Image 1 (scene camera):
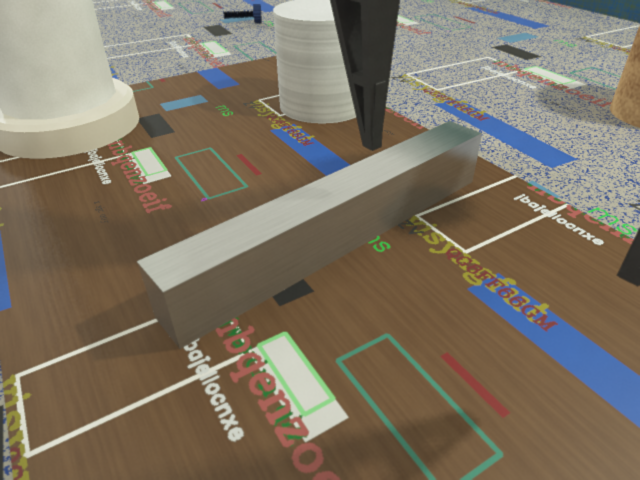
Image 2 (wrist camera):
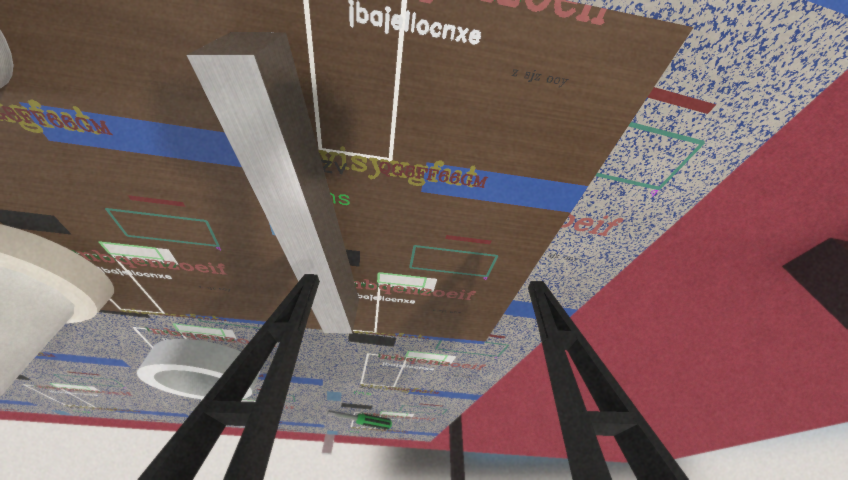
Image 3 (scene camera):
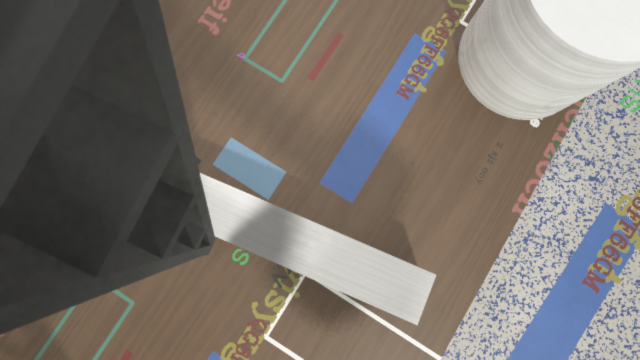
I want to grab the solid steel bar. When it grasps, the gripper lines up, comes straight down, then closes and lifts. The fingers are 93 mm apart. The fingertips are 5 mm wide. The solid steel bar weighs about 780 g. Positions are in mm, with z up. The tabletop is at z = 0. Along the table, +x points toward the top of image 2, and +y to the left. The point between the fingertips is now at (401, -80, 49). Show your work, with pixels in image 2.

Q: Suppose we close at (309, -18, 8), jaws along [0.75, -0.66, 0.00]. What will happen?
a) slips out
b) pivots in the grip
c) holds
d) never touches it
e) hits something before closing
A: Open fingertips: (314, 329) and (379, 280)
Their height above the table: 8 mm
Way in: clear.
The fingers overlap it by 21 mm from their tips.
They meet a corner or a slope.
That's too steep for friction to hold.
Answer: a
